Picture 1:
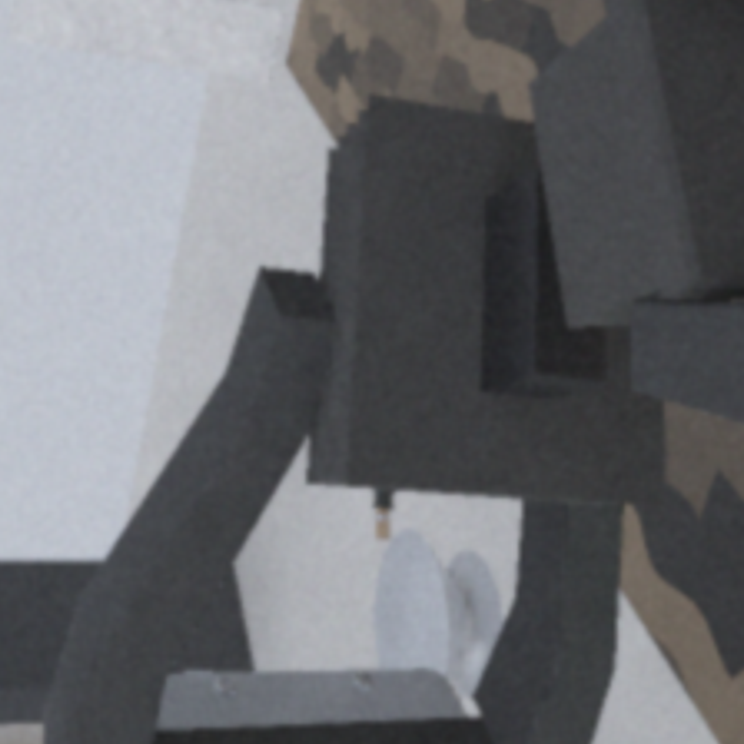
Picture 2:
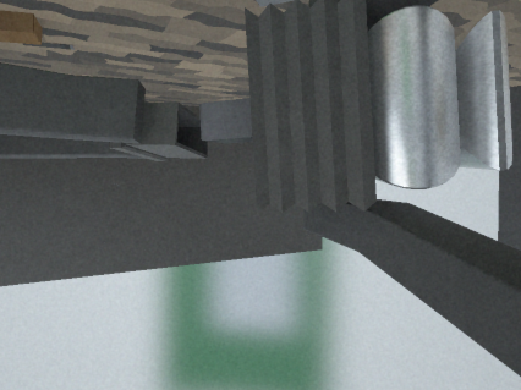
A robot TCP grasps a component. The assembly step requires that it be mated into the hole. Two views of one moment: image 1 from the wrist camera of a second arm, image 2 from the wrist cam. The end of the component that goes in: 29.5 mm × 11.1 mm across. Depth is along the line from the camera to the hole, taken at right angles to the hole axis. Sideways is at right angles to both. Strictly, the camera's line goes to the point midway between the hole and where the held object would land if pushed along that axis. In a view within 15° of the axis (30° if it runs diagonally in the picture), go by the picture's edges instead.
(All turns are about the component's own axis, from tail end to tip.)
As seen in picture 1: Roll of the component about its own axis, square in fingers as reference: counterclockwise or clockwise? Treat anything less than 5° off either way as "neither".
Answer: neither
